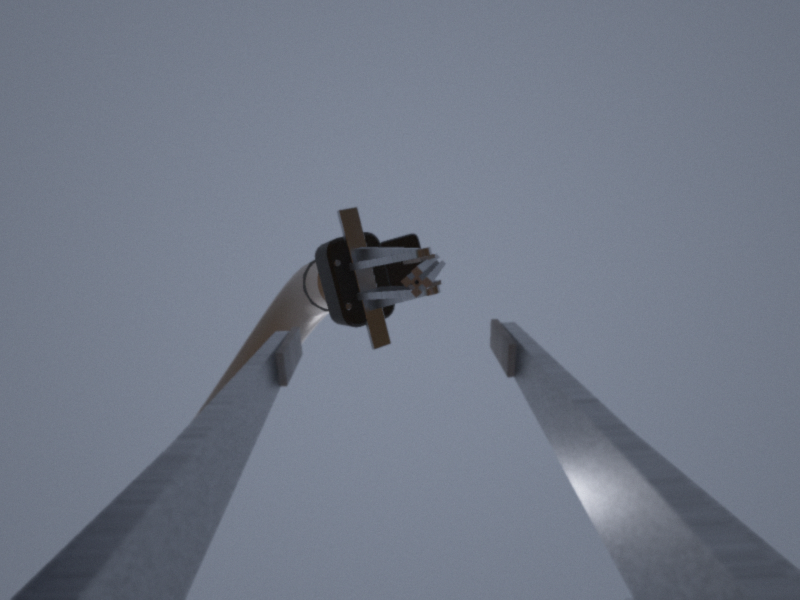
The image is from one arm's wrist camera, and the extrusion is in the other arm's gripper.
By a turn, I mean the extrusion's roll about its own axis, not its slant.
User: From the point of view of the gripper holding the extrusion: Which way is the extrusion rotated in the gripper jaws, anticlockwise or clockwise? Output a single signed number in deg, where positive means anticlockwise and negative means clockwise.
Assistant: -30
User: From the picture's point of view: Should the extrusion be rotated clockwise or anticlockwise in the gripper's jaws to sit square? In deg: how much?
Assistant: 30 deg clockwise
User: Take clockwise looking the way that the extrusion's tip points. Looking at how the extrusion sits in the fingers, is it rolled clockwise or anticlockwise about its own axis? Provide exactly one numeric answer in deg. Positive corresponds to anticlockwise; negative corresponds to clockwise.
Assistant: -30
